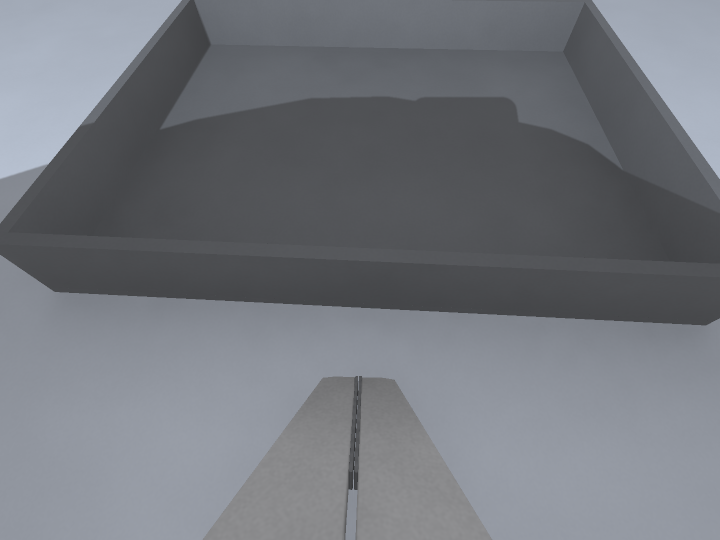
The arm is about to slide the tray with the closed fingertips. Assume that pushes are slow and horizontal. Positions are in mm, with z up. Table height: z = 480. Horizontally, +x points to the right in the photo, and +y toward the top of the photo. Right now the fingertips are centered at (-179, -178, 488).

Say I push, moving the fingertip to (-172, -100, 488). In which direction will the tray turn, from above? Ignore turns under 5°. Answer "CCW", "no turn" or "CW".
no turn

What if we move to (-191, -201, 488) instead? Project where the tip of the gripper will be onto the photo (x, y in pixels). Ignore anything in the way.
(301, 491)

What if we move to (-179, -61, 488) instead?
(359, 107)

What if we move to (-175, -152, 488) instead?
(371, 291)
